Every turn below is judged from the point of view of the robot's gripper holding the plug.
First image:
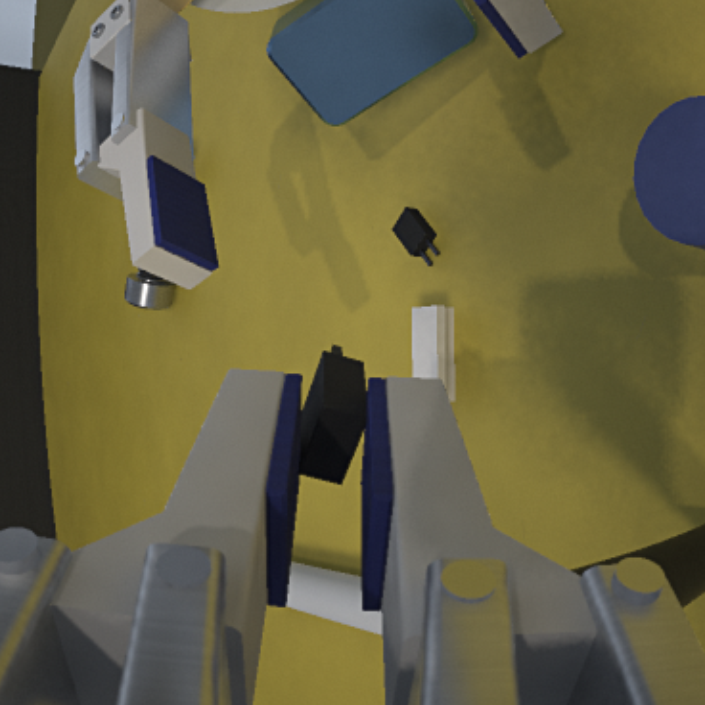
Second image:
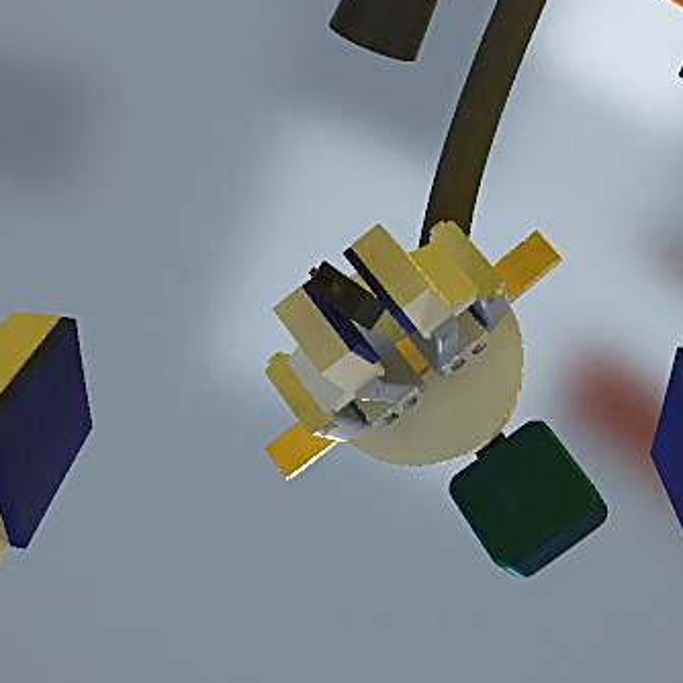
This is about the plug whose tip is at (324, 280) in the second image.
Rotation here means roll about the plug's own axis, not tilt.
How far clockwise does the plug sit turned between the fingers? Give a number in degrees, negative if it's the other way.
16
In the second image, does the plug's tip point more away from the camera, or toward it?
toward
